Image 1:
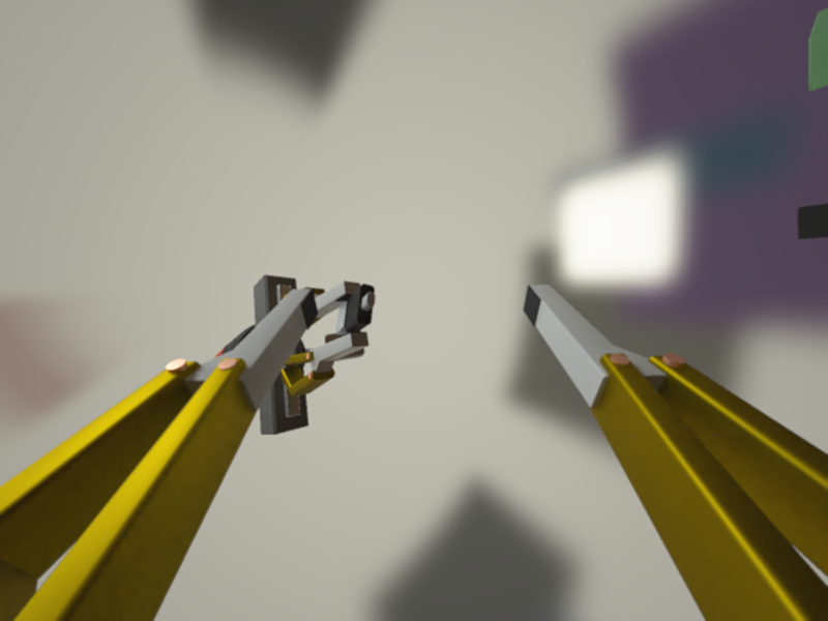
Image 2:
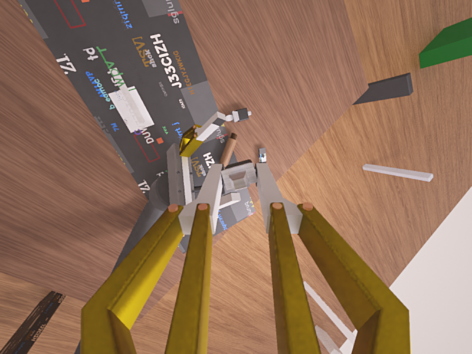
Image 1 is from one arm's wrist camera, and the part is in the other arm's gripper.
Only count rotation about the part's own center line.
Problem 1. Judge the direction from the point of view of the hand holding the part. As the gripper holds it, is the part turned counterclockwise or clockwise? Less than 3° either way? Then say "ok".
Counterclockwise

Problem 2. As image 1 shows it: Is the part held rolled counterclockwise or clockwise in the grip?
Clockwise

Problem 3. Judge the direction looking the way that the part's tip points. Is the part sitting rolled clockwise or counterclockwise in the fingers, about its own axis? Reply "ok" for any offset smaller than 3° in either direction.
Counterclockwise

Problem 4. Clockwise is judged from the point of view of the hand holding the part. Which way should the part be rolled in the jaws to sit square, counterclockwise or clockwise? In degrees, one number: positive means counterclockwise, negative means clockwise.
-14
